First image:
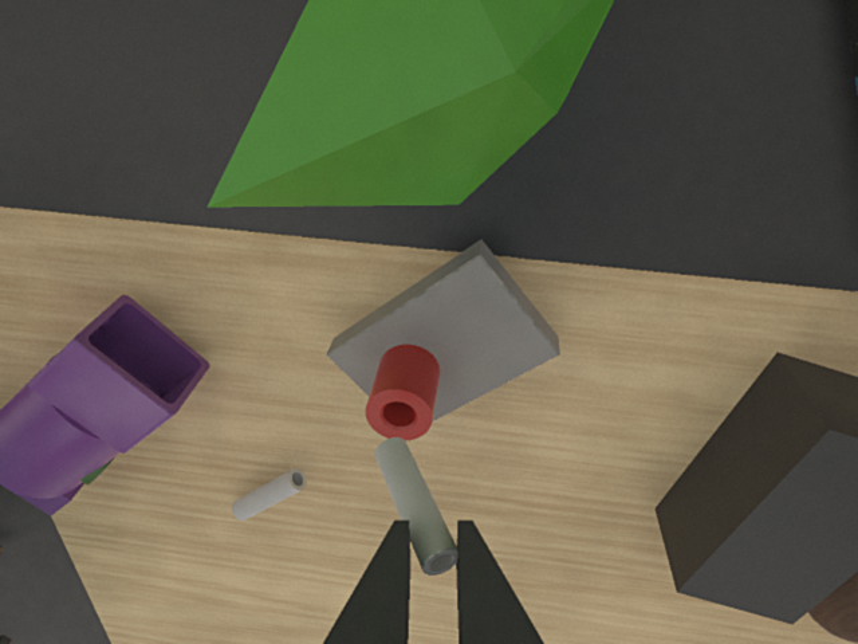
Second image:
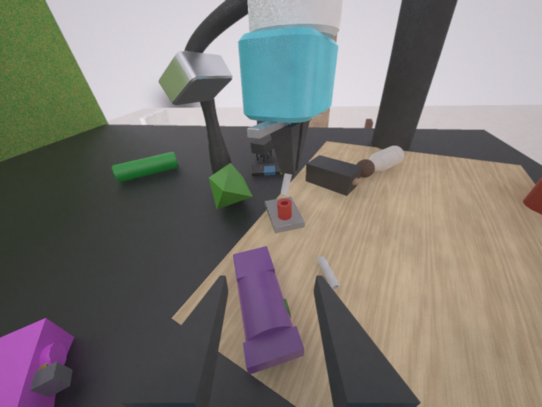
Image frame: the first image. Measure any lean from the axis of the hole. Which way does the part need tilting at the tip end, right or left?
Right

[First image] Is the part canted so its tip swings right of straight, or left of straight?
Left

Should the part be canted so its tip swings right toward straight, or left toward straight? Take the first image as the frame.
Right
